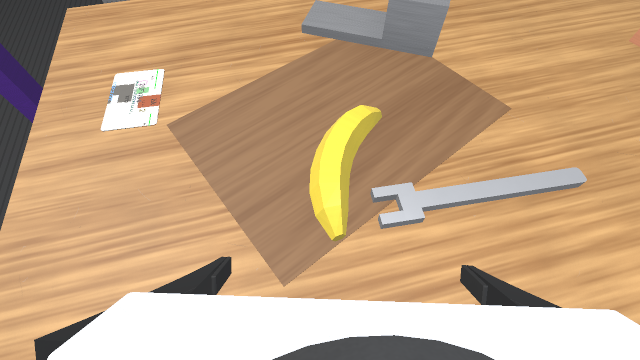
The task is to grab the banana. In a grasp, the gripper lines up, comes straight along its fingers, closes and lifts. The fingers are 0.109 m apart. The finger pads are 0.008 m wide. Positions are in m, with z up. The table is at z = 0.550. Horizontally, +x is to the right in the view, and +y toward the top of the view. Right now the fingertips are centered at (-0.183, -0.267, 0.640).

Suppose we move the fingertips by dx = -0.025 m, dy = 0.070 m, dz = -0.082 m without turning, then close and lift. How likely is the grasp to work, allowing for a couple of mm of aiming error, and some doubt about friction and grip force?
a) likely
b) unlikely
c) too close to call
c
